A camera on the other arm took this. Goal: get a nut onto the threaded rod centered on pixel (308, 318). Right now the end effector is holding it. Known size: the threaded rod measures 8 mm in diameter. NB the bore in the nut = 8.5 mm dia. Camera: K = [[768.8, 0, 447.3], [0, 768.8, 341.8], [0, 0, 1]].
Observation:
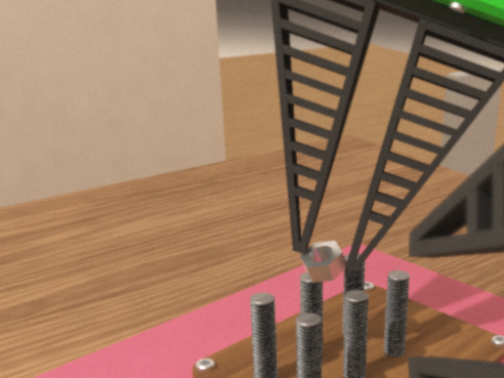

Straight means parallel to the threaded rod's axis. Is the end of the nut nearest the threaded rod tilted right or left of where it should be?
right
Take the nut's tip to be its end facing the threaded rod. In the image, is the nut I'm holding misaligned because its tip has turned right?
Yes
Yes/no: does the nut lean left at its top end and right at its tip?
yes
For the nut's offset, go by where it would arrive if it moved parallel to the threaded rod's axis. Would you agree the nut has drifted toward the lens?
No
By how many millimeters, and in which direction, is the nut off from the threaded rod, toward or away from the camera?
29.5 mm away from the camera
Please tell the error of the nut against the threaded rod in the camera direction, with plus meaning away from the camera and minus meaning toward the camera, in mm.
+29.5 mm
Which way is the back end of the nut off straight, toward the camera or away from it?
Toward the camera, by 14°.
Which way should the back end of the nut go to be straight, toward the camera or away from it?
Away from the camera, by 14°.
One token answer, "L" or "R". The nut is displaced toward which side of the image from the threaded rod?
R
